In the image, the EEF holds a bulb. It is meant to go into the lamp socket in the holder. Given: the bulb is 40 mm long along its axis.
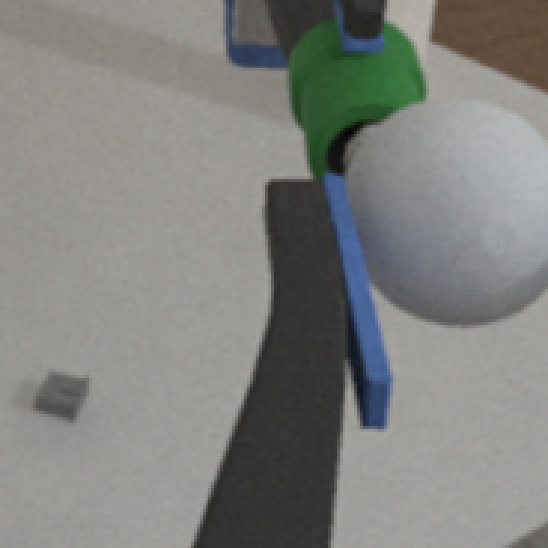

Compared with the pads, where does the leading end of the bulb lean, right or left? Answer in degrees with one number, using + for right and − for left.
-8
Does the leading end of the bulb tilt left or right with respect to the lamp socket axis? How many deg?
left, 15°
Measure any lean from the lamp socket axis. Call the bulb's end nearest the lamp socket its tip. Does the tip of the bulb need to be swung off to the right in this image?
Yes.
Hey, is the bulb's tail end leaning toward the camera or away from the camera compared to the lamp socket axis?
toward
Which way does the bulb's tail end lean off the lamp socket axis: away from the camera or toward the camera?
toward
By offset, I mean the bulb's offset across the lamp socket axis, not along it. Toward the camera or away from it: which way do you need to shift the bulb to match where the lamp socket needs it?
Away
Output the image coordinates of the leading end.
(383, 164)
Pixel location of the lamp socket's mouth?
(369, 156)
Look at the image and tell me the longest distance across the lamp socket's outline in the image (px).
89 px
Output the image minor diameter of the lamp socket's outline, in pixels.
70 px
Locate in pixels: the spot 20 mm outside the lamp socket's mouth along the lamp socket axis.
(386, 248)
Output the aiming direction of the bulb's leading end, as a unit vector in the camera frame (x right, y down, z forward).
[-0.13, -0.06, 0.99]
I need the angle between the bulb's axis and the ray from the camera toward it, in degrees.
21°
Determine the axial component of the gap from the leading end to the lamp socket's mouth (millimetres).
9 mm
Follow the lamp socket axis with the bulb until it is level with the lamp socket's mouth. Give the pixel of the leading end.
(375, 125)
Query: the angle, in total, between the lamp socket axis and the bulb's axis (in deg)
28°
